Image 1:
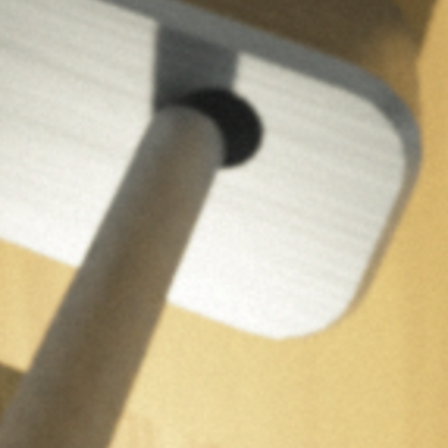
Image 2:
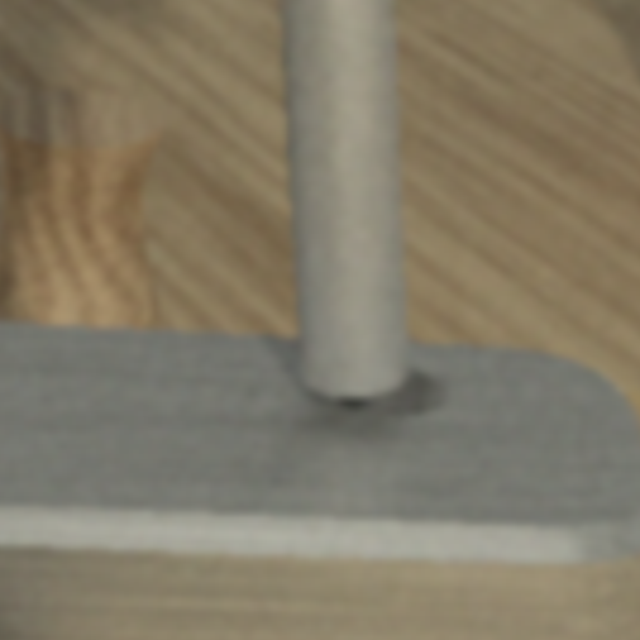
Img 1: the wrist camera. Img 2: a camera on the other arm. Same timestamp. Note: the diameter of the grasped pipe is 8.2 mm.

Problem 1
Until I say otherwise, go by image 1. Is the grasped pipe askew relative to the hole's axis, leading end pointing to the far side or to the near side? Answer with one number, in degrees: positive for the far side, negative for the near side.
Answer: 1
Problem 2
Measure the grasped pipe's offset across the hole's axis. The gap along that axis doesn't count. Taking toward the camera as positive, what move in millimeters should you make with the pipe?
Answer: 1.0 mm
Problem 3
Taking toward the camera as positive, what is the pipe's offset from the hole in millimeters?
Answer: -1.0 mm
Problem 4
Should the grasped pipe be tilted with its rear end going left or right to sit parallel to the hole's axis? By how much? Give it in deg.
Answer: Right, 8°
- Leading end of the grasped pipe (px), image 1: (184, 144)
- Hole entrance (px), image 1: (216, 129)
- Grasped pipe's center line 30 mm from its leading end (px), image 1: (91, 354)
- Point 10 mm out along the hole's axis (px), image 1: (206, 193)
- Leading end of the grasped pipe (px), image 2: (355, 372)
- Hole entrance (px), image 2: (386, 389)
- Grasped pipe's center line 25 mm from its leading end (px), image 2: (339, 59)
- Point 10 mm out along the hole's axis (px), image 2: (398, 269)
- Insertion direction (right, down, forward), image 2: [-0.16, 0.91, 0.38]
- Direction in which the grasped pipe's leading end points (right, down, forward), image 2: [-0.03, 0.90, 0.43]
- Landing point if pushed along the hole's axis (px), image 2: (352, 396)
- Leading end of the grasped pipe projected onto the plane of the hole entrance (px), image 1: (186, 132)
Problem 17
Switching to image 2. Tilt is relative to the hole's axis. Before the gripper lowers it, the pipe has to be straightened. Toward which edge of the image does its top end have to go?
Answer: Right
